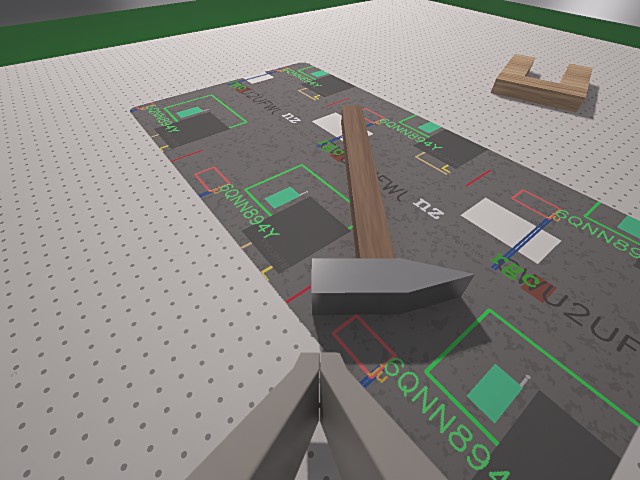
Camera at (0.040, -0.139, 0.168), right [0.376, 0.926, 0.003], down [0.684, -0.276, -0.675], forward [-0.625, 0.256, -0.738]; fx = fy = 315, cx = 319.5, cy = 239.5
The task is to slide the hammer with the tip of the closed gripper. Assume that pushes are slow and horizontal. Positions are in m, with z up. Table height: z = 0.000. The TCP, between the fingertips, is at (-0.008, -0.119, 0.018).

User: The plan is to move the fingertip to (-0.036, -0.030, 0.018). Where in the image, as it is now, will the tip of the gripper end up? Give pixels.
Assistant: (440, 272)

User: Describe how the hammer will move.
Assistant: It slides, and turns counterclockwise by about 20° (seen from above).

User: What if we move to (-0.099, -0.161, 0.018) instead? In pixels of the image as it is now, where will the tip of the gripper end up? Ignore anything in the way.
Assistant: (200, 260)
